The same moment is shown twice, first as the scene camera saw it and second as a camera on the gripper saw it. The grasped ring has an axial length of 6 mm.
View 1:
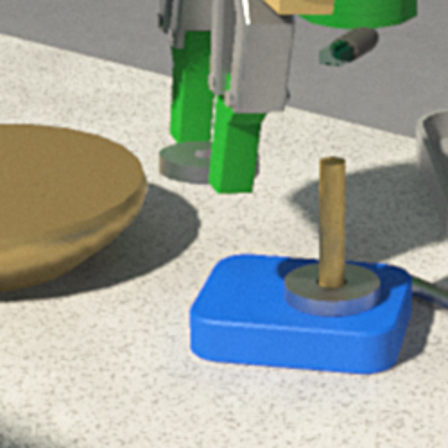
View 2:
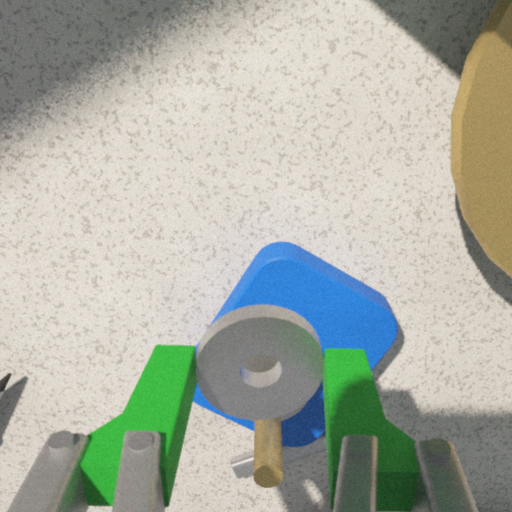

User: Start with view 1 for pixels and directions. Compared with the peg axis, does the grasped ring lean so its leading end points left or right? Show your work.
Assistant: Leading end at [209, 171]
10 mm back along its center line: [209, 140]
If it were straight, that would be at [208, 141]
The difference has a component of 1.6 px right
At about 3.25 px/mm, that's 1.6 / 3.25 = 0.5 mm
Its rear end leans asin(0.5 / 10) = 3° that way, so its leading end points left
=> left
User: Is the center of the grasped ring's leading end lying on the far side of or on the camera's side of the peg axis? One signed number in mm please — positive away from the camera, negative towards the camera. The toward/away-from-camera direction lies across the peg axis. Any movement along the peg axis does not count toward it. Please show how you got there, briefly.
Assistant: View 1: leading end at [209, 171], peg at [332, 160]
View 2: leading end at [259, 356], peg at [268, 476]
Let g be the gap along the axis, d the offset away from view 1's camera, and s the offset to the right in view 1
s ≈ -38.8 mm
In view 1 it looks -3.4 mm out along the axis: 0.94 g + 0.35 d + 0.01 s = -3.4
In view 2 it looks -1.9 mm across the axis (right is positive): 0.94 d - 0.34 s = -1.9
Solving: g = 2.8 mm, d = -16.1 mm
=> -16.1
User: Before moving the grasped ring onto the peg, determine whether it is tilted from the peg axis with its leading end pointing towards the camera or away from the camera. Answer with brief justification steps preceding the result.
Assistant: If it were straight, the grasped ring would be seen about 69° from end-on
It's seen about 74° from end-on
Its rear end leans 74 - 69 = 5° away from the camera, so its leading end points towards the camera
=> towards
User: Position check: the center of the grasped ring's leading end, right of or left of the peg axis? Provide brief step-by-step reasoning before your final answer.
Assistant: Leading end at [209, 171], peg at [332, 160]
Gap along the axis ≈ 2.8 mm
Pushed straight on, it lands at [209, 180]
Its miss has a component of 123.4 px left
Scale that way ≈ 3.18 px/mm
Offset = 123.4 / 3.18 = 38.8 mm
=> left
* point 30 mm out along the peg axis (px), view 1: [332, 69]
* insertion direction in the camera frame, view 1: [0.01, 0.89, 0.45]
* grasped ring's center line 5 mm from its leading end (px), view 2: [260, 369]
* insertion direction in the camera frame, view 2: [-0.05, -0.38, 0.92]
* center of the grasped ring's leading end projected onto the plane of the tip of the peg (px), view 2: [259, 350]
